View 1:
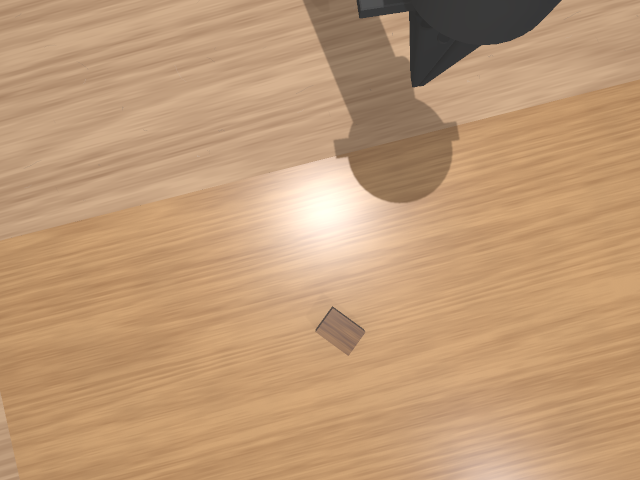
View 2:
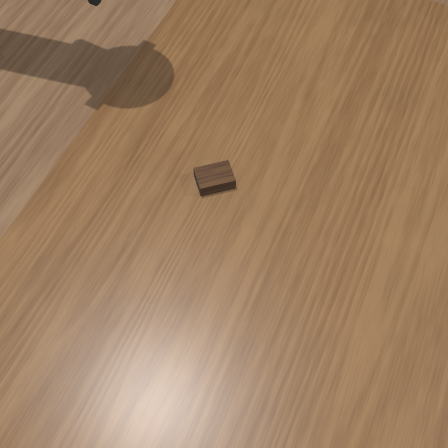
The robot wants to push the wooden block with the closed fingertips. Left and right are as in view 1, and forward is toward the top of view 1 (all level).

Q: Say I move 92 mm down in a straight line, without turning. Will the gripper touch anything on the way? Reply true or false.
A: true
